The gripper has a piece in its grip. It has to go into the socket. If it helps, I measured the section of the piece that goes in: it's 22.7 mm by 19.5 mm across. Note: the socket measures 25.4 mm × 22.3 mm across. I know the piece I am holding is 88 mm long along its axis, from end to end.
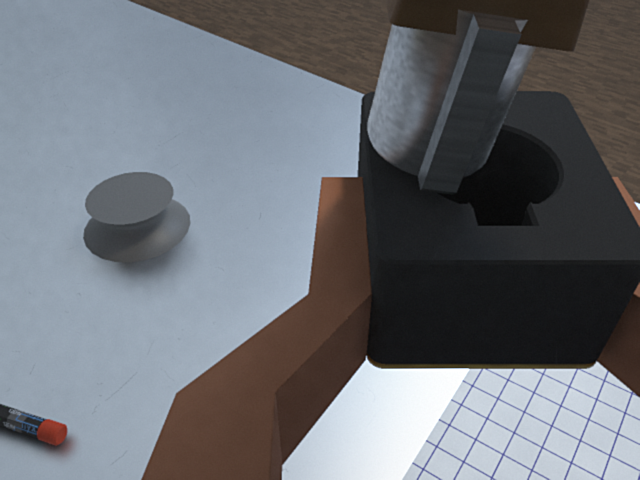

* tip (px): (426, 141)
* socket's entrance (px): (486, 162)
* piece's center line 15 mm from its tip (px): (455, 55)
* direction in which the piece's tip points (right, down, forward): [-0.15, 0.69, 0.71]
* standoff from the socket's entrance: 1.9 mm
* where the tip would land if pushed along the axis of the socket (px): (425, 151)
